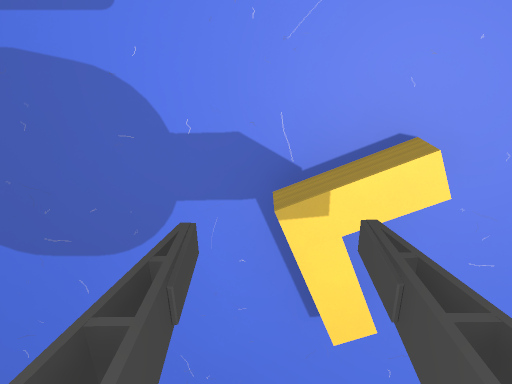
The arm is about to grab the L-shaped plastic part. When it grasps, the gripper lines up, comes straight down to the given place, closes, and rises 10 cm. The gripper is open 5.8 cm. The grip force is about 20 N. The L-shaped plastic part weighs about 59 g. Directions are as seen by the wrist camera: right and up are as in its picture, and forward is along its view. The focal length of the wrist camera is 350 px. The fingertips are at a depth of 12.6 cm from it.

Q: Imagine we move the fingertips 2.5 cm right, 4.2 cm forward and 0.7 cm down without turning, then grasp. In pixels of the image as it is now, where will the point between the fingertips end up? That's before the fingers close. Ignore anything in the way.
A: (323, 239)

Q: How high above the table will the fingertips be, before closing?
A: 1.1 cm

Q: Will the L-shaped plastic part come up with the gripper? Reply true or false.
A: true

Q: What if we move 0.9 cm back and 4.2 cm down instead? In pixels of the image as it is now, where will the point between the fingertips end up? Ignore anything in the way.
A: (279, 366)

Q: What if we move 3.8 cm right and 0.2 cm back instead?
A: (384, 237)

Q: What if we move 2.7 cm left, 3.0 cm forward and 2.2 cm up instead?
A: (212, 179)

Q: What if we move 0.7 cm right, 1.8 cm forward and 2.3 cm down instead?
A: (293, 287)

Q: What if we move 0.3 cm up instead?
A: (277, 228)

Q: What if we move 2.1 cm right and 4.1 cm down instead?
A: (335, 349)
